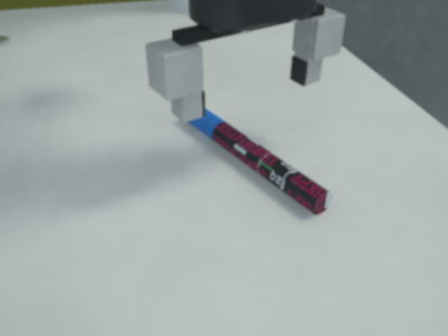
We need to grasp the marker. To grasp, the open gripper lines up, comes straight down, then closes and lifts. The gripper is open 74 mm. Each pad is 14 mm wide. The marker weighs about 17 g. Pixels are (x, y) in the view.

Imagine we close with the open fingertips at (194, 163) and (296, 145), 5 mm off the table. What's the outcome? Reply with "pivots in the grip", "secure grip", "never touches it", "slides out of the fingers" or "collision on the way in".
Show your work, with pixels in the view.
Way in: clear.
The fingers overlap it by 11 mm from their tips.
Width at the pads: 20 mm
Once gripped, the pads press on it head-on.
Weight: about 17 g
Center of mass: (246, 150), 1 mm horizontally from the middle of where it's gripped
The pads can hold that.
Answer: secure grip
